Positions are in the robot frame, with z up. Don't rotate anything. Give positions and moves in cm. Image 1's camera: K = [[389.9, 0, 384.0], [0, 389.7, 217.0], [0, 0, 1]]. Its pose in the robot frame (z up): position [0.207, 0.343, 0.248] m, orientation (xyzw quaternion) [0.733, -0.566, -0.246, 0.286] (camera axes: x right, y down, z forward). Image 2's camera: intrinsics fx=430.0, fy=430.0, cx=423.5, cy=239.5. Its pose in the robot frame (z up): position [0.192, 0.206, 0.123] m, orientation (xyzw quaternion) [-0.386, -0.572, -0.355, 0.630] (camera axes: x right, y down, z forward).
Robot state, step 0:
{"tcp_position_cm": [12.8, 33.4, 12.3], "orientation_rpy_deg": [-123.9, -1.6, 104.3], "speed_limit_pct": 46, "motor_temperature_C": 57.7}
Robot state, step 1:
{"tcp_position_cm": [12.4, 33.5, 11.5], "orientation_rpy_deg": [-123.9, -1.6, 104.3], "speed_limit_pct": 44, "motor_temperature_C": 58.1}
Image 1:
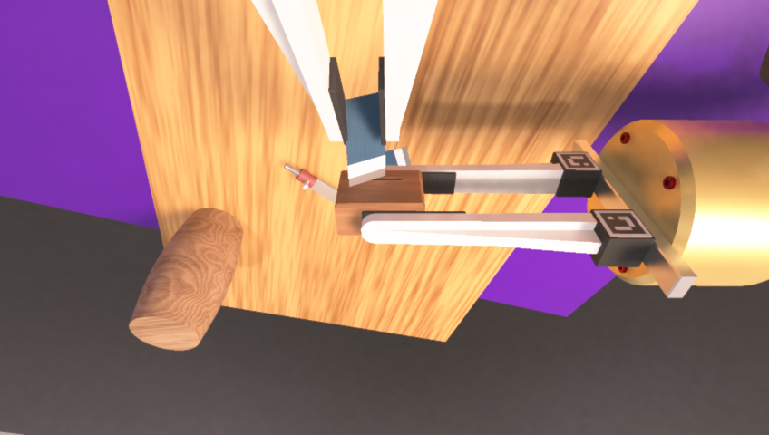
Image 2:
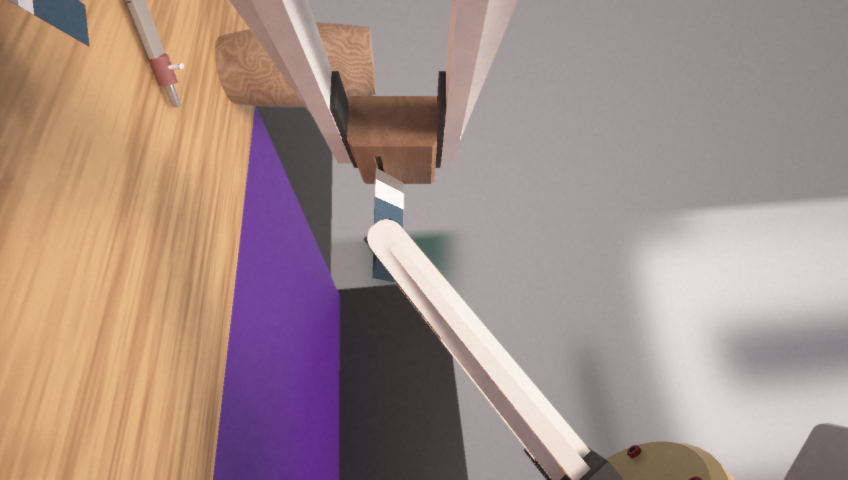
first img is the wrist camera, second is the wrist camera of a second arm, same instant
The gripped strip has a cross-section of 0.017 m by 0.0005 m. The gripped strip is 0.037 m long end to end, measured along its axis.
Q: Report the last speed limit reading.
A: 44%
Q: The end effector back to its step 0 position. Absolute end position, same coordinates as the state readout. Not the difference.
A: [12.8, 33.4, 12.3]
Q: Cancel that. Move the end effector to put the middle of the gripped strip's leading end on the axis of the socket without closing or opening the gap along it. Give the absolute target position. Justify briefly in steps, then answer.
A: Now at [12.4, 33.5, 11.5]
Move by [0.1, -0.5, -0.3]
x: 12.4 + 0.1 = 12.5
y: 33.5 - 0.5 = 33.0
z: 11.5 - 0.3 = 11.2
Answer: [12.5, 33.0, 11.2]
